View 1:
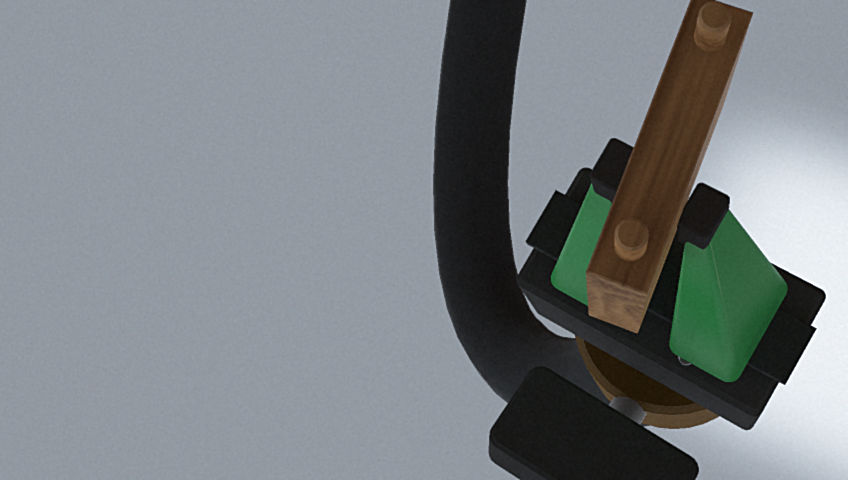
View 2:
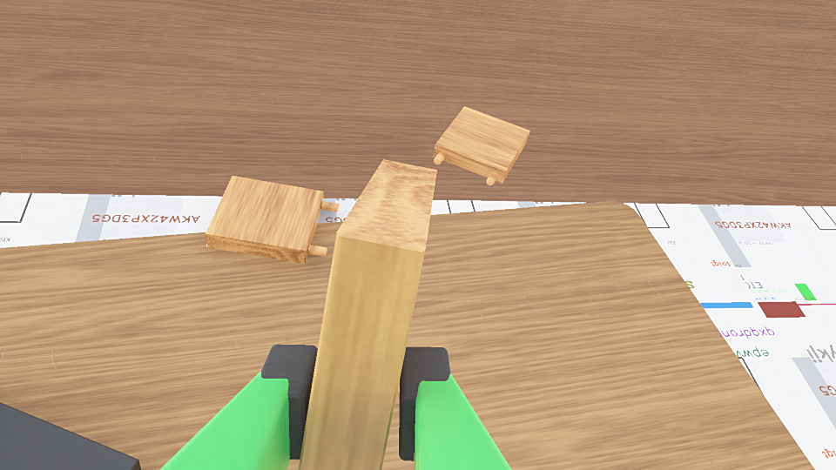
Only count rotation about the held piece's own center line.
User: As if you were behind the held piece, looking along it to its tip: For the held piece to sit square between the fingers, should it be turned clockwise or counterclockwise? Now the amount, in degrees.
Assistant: counterclockwise, 9°
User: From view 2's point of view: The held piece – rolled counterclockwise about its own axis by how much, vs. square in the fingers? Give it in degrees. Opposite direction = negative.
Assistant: -9
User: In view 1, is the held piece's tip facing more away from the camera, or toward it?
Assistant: toward
